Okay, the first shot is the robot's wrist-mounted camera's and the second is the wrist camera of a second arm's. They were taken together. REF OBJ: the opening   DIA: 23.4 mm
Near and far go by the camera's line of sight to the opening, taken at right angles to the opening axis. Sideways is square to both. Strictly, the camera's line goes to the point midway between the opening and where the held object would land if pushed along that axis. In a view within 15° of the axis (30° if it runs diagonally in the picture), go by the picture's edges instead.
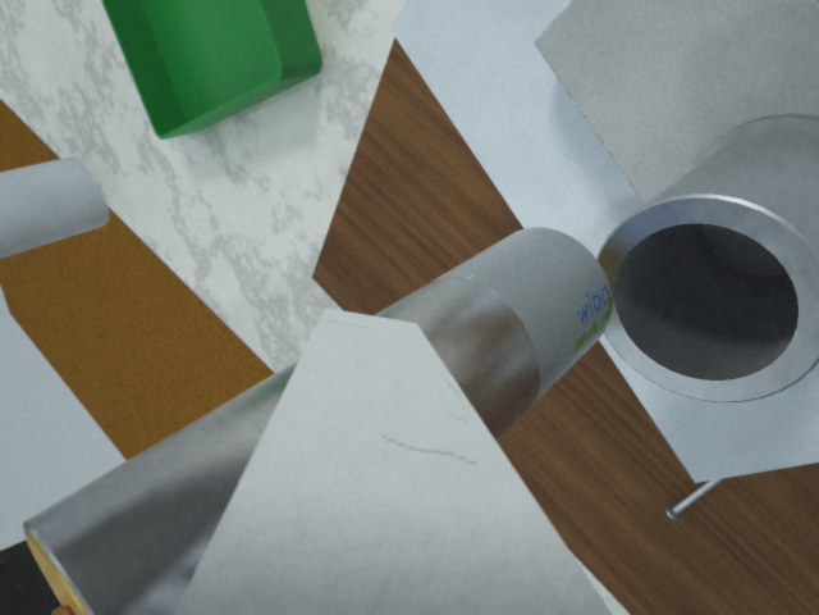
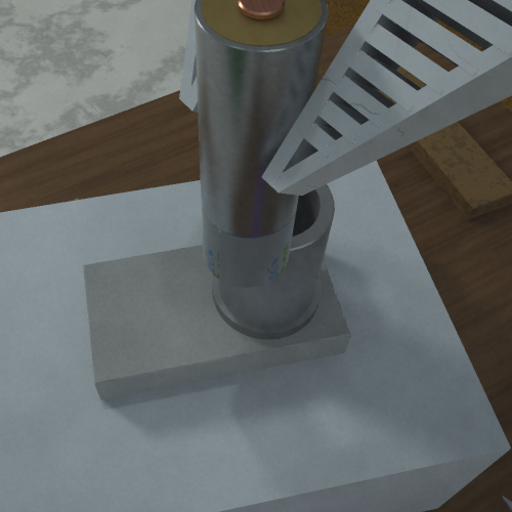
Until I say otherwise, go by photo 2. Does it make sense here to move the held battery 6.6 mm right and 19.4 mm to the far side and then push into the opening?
Yes. It's already straight, so go ahead.
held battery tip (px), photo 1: [547, 291]
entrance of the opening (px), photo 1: [697, 305]
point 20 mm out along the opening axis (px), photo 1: [642, 373]
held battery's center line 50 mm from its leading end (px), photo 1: [297, 484]
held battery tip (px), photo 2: [245, 250]
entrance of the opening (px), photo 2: [276, 202]
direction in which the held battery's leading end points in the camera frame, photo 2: [0.01, 0.59, 0.81]
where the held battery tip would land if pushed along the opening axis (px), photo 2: [245, 260]
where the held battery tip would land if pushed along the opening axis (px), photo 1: [560, 281]
